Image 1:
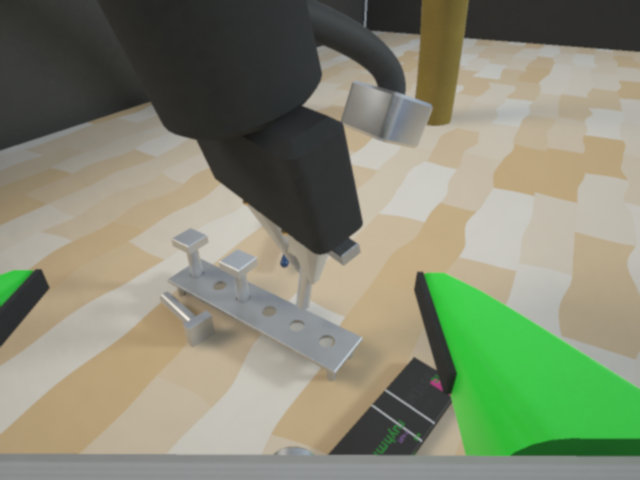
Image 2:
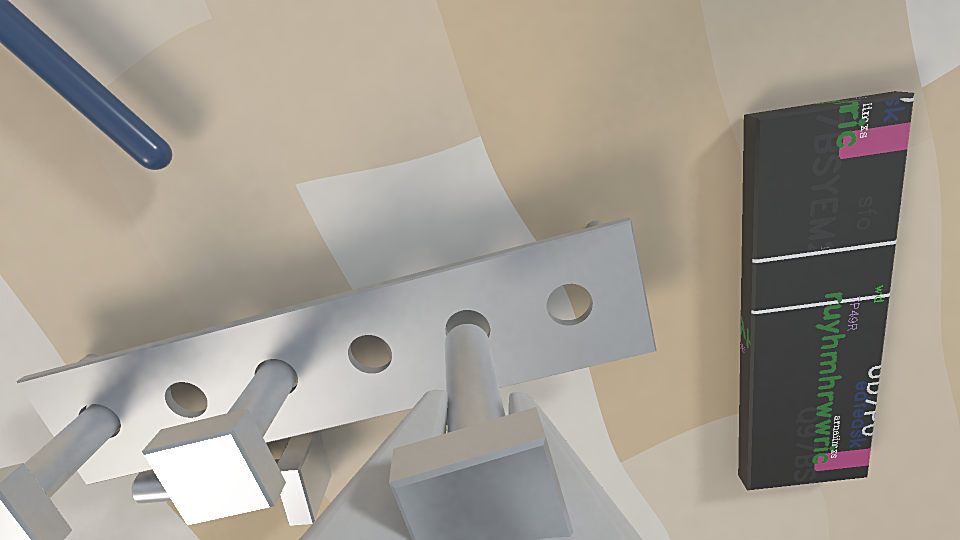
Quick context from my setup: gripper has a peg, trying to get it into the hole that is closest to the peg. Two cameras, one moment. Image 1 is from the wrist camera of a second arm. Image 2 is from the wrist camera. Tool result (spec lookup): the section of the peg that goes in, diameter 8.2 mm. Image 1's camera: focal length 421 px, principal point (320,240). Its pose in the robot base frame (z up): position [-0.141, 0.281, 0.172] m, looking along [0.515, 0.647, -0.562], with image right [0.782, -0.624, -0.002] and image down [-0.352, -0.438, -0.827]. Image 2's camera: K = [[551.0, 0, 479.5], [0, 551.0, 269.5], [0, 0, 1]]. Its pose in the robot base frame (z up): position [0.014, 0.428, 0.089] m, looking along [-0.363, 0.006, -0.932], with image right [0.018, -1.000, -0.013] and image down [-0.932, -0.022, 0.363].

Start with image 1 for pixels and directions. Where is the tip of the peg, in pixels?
(302,305)

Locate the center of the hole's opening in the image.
(296,325)

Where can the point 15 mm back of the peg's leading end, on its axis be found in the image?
(304,286)

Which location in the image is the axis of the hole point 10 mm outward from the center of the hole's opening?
(296,313)

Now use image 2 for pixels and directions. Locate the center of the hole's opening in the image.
(467,330)

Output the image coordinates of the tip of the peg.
(466,342)

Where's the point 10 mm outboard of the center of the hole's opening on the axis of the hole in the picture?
(466,354)

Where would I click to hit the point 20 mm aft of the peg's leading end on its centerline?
(473,397)

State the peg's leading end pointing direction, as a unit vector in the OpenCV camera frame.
[-0.07, -0.29, 0.95]

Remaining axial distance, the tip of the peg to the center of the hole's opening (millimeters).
13.6 mm

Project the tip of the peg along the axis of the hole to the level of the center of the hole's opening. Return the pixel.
(469,310)

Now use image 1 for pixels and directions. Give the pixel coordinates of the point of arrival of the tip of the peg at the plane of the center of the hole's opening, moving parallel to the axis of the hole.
(303,322)

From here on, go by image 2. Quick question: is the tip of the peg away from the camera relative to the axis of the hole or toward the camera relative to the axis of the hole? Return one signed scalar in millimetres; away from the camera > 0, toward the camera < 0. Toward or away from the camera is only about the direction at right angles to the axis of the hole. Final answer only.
-4.6

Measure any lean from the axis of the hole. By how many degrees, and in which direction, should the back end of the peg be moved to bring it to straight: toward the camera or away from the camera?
5°, away from the camera

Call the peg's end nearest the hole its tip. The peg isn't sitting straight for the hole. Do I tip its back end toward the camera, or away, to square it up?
Away

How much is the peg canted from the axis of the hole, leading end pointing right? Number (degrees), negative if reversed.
-5

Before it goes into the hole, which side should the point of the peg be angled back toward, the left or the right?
It should be angled back toward the right.
